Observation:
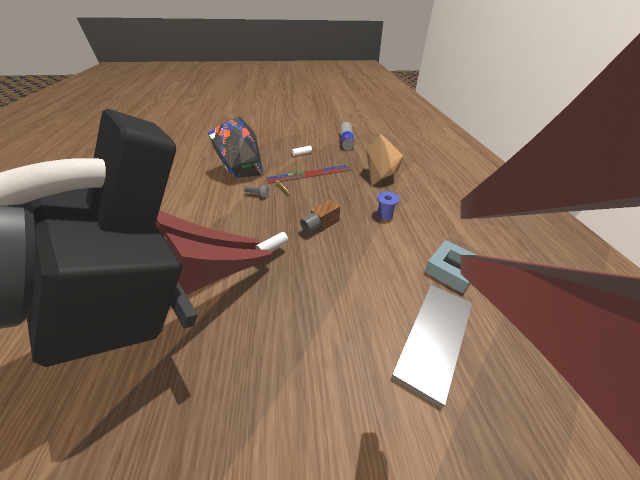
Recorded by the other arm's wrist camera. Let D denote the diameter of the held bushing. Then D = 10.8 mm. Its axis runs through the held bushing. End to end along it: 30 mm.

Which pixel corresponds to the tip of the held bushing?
(284, 236)
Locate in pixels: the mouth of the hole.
(304, 226)
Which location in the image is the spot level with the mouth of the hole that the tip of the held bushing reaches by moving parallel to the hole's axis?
(305, 224)
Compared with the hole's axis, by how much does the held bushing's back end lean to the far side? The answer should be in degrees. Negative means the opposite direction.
-5
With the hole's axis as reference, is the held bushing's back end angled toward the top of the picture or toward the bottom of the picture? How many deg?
2 degrees up
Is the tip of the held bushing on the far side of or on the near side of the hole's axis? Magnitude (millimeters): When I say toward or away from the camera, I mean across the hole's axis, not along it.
Hard to tell from this view: somewhere between 7.0 mm to the near side and 3.0 mm to the far side. A closer look or another angle would help.
